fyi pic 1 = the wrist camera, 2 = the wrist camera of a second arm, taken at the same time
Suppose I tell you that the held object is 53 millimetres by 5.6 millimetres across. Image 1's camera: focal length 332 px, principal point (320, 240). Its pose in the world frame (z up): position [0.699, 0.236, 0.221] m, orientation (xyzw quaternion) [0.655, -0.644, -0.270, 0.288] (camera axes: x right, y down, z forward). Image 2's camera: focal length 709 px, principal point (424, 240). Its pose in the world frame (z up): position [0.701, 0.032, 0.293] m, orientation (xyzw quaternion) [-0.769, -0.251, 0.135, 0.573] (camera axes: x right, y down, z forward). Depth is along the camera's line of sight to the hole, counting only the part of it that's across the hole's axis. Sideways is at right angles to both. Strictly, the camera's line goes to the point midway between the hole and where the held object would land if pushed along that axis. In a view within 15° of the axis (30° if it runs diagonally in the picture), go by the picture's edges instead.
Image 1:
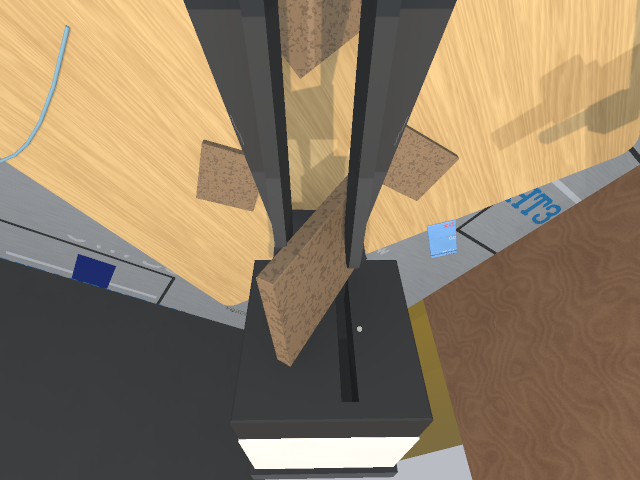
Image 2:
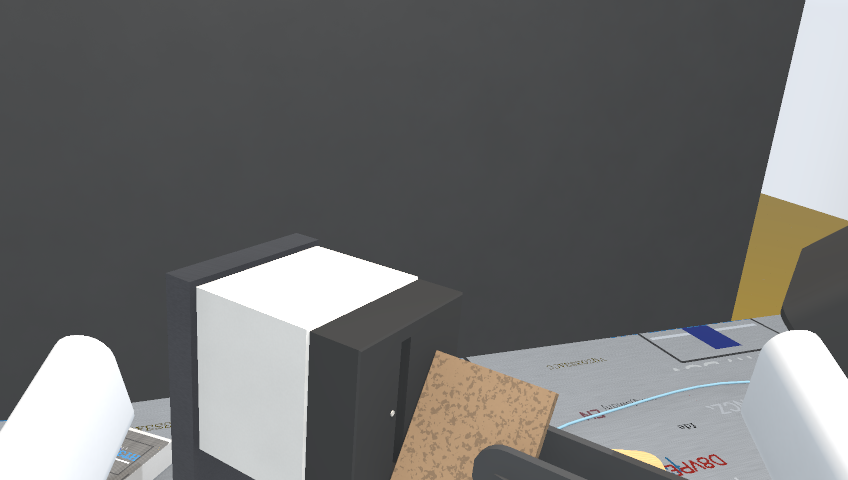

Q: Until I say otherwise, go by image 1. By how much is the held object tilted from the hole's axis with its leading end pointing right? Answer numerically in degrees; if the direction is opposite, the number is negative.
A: 3
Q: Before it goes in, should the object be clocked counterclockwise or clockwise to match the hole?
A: counterclockwise
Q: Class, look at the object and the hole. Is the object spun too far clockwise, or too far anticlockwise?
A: clockwise
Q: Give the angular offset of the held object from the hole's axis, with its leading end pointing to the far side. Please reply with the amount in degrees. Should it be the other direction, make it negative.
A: -1
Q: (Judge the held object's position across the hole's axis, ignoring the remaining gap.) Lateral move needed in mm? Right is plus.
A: 10.2 mm
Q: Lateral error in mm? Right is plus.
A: -10.2 mm
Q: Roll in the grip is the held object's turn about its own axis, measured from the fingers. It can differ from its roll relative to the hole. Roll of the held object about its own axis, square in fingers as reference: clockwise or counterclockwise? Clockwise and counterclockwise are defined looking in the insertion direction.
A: Clockwise
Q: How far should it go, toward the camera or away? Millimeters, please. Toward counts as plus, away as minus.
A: +7.8 mm
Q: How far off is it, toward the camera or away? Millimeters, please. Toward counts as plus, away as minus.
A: -7.8 mm
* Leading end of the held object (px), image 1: (321, 308)
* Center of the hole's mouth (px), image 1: (344, 329)
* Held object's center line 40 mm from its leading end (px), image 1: (317, 237)
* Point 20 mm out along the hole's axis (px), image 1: (349, 300)
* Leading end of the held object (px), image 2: (414, 418)
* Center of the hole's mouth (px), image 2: (401, 406)
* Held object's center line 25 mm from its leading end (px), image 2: (474, 443)
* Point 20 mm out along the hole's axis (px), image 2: (448, 426)
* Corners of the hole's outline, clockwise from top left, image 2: (401, 342), (411, 336), (400, 465), (391, 473)
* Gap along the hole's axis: 0.7 mm
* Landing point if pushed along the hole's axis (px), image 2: (413, 418)
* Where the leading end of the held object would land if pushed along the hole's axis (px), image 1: (320, 308)
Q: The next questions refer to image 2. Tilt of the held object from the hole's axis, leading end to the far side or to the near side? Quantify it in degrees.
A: Near side, 3 degrees
